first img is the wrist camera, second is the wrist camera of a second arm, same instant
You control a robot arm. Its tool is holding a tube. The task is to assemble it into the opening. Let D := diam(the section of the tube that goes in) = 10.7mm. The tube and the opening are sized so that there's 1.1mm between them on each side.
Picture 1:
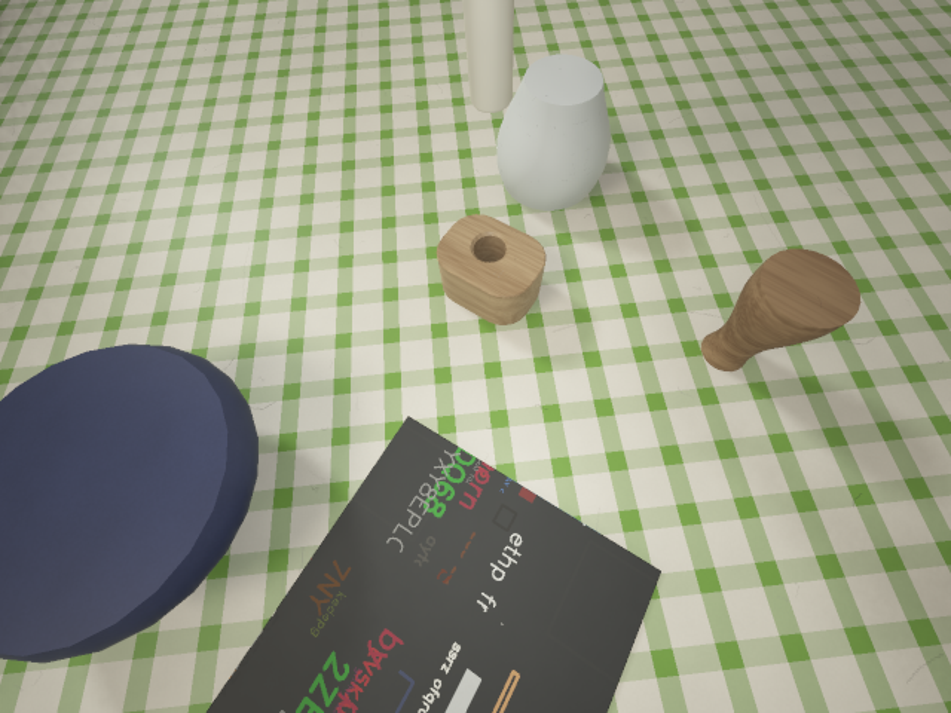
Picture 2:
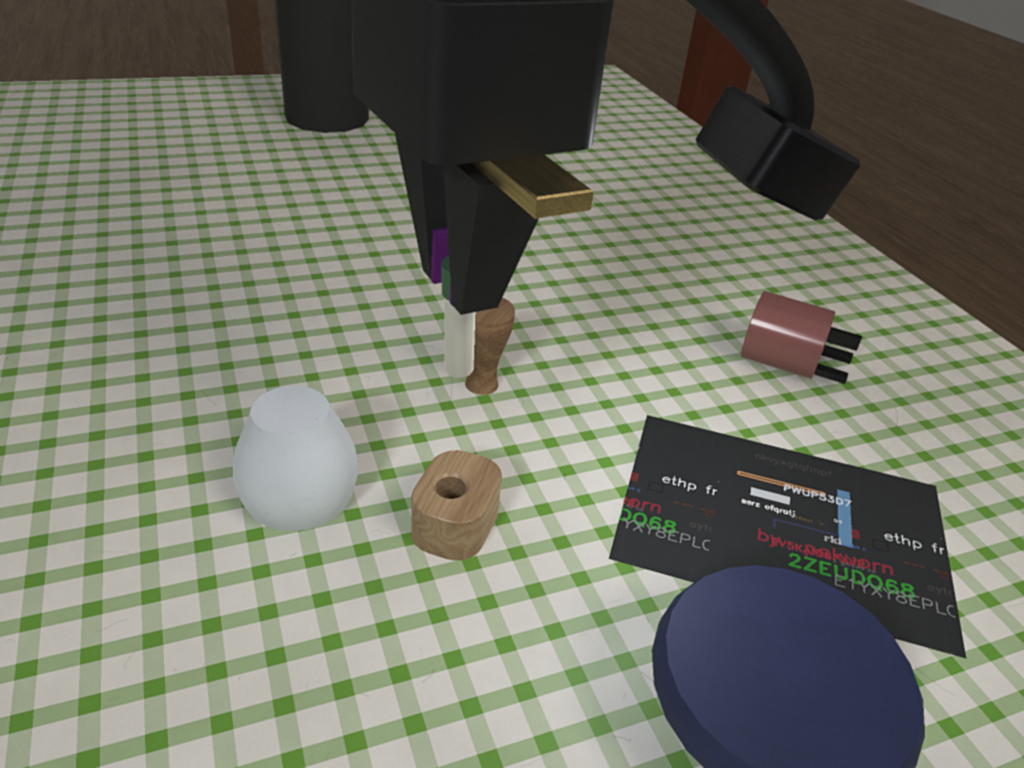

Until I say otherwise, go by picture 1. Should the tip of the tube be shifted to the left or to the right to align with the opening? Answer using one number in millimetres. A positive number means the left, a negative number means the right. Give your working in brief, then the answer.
Tip at (491, 100), opening at (489, 247)
Gap along the axis ≈ 59.4 mm
Pushed straight in, it lands at (490, 248)
Its miss has a component of 0.4 px to the right
Scale that way ≈ 2.56 px/mm
Offset = 0.4 / 2.56 = 0.2 mm
Final answer: 0.2

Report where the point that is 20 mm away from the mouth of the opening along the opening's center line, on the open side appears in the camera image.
(490, 209)

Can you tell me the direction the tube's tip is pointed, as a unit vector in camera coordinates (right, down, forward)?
[0.07, 0.42, 0.90]

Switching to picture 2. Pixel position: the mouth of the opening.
(450, 485)

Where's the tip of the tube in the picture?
(458, 369)

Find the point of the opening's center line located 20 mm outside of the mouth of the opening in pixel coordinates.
(452, 449)

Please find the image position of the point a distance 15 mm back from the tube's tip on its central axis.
(459, 337)

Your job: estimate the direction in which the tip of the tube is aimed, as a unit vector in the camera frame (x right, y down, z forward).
[-0.06, 0.77, 0.64]

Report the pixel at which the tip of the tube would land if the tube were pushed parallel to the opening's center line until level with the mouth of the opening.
(452, 485)

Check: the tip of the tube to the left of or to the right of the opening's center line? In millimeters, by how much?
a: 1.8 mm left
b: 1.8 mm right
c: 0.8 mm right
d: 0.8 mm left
c
